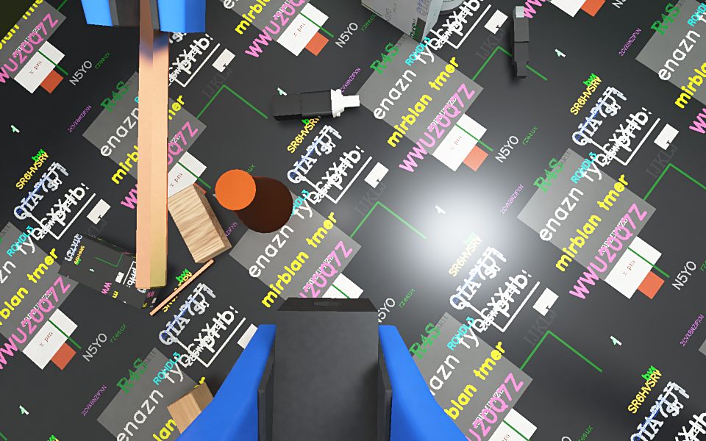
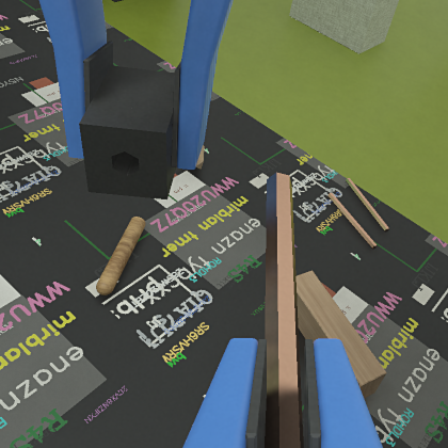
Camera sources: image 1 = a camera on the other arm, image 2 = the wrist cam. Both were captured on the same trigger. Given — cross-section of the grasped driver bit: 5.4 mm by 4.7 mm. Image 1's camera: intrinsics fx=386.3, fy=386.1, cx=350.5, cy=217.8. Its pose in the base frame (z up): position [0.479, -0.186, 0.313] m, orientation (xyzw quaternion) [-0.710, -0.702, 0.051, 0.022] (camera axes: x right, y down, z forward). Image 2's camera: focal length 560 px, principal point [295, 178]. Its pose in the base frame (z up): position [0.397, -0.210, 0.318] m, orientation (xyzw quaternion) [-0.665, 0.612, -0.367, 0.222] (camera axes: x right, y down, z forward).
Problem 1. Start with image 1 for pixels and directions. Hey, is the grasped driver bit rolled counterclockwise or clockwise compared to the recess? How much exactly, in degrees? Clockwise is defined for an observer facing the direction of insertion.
Counterclockwise, 18°
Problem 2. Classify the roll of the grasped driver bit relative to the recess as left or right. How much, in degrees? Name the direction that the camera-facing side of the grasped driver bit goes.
Right, 18°
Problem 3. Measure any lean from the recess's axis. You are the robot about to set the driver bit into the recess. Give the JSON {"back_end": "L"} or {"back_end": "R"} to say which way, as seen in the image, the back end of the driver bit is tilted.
{"back_end": "L"}
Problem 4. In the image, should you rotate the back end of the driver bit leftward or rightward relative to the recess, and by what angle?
Rightward, 2°
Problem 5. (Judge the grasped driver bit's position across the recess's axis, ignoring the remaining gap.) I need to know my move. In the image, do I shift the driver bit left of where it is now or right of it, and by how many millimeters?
Right of it, 31.4 mm
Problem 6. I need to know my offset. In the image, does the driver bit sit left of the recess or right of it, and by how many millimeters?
Left of it, 31.4 mm
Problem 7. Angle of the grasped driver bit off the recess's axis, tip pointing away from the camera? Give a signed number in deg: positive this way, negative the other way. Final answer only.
0
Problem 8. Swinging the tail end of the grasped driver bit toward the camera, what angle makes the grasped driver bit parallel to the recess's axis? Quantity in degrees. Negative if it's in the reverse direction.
0
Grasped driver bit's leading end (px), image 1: [151, 287]
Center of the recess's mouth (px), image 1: [328, 303]
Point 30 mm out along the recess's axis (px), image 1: [331, 146]
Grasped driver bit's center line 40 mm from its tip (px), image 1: [154, 71]
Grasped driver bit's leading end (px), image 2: [279, 181]
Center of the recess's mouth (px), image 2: [125, 163]
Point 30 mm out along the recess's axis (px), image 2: [81, 274]
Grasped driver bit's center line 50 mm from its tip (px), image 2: [283, 413]
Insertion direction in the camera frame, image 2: [0.00, -0.63, 0.78]
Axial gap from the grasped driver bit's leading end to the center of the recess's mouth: 2.8 mm
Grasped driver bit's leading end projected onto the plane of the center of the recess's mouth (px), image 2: [279, 173]
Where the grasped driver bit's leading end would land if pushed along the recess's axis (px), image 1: [150, 303]
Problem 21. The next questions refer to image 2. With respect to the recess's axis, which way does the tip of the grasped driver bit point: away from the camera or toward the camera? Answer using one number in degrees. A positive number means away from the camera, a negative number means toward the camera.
1
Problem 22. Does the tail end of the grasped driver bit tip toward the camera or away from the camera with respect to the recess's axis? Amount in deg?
Toward, 1°
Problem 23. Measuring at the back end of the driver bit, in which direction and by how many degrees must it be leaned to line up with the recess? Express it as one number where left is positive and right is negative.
+2°
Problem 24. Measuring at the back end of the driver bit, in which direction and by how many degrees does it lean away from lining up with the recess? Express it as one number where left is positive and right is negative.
-2°
